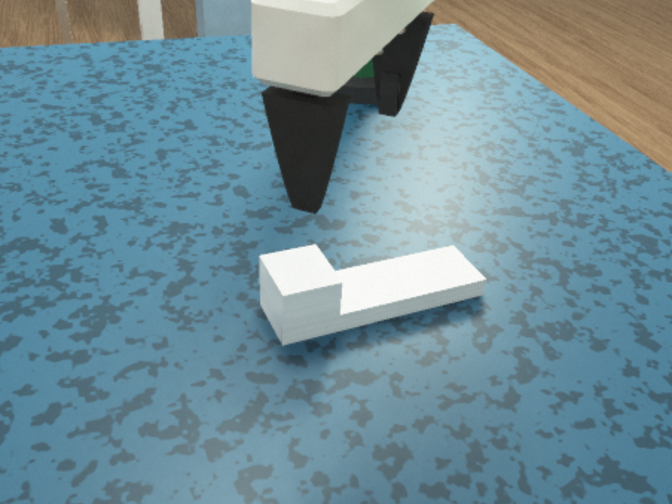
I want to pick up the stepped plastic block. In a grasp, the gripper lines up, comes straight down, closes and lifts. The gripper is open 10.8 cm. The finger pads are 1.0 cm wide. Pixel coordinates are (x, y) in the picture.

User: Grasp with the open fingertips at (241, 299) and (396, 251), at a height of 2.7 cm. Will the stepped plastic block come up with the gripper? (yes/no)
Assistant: yes
